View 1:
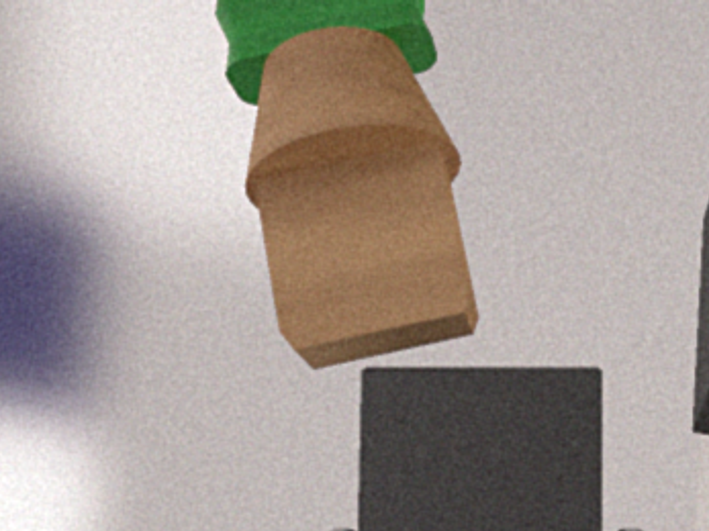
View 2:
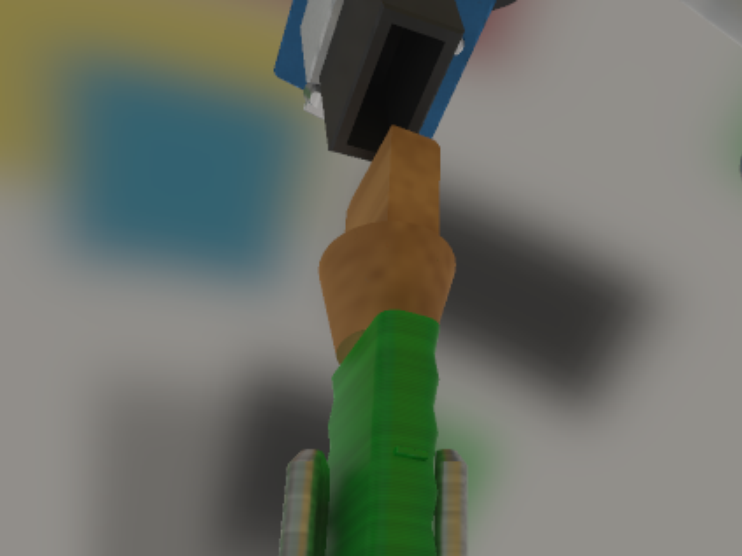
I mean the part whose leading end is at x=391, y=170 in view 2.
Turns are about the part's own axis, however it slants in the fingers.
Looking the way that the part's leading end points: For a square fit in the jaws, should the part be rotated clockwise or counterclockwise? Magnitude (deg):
26 deg counterclockwise
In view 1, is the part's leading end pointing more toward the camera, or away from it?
toward
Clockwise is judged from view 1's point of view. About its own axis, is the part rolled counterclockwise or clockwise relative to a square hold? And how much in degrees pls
26 deg counterclockwise
